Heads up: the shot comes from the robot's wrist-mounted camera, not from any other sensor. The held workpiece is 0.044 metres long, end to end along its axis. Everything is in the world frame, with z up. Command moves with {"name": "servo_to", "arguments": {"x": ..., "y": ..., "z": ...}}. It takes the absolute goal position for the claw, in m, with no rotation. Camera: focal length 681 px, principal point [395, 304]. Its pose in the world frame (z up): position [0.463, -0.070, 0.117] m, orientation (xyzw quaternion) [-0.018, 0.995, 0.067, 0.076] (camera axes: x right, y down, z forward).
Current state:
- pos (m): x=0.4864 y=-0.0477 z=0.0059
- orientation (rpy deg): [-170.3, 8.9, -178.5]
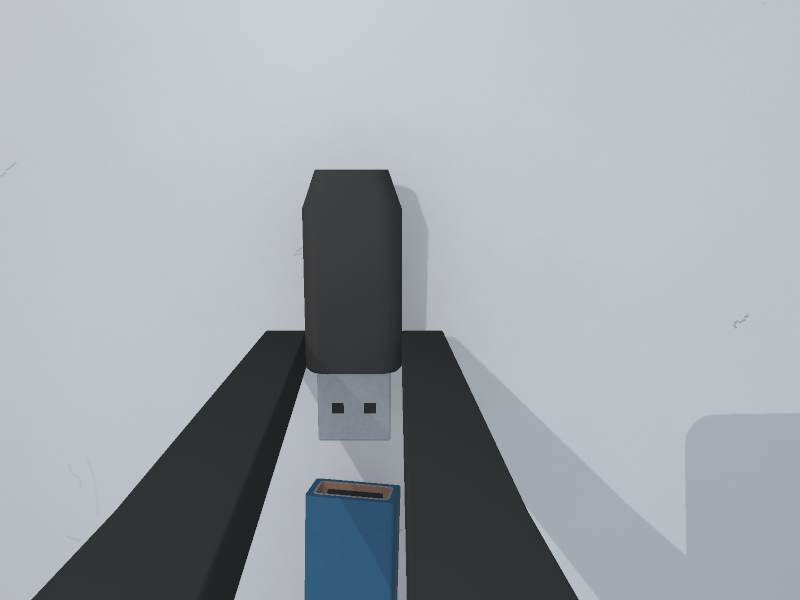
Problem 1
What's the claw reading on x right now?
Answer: 0.4864

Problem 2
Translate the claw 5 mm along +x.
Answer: {"name": "servo_to", "arguments": {"x": 0.4914, "y": -0.0477, "z": 0.0059}}
